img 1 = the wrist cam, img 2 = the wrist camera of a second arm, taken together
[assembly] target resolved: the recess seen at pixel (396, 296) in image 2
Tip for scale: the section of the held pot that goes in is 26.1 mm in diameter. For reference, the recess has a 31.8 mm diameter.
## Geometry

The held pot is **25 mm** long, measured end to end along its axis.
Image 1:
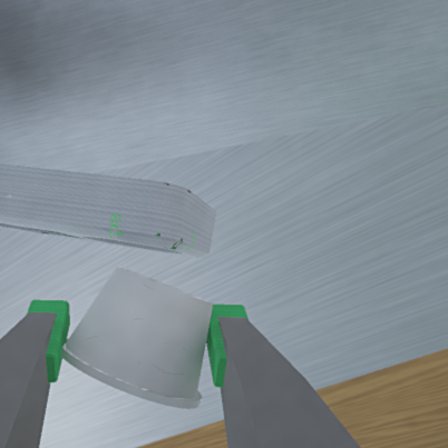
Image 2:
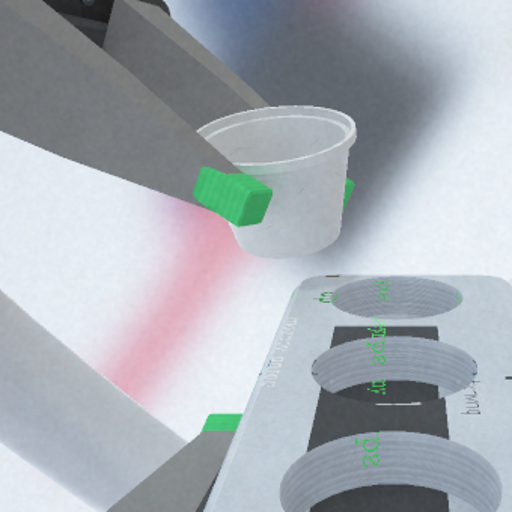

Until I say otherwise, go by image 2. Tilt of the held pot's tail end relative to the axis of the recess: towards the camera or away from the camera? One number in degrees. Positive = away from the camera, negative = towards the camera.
-11
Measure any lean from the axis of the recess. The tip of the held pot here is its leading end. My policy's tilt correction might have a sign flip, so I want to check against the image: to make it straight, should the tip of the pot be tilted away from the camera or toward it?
The tip should be tilted toward the camera.
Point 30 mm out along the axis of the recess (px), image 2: (395, 163)
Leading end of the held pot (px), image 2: (289, 234)
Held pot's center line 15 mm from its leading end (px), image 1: (143, 338)
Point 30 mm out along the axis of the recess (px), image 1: (117, 339)
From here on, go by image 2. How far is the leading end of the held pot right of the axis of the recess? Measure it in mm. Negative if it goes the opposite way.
-25.7
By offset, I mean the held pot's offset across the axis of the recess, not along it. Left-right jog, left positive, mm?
-25.7 mm
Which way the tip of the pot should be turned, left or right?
It should be turned to the left.
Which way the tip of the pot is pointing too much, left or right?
It points too much to the right.
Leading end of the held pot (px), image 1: (164, 284)
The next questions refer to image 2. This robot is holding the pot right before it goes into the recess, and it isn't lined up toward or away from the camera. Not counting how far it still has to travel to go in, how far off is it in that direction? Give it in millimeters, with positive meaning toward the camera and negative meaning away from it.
-22.4 mm
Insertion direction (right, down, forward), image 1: [0.16, -0.98, -0.10]
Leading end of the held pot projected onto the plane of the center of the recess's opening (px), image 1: (171, 246)
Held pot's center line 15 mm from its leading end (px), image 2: (279, 176)
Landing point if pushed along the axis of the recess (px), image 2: (292, 271)
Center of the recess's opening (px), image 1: (132, 245)
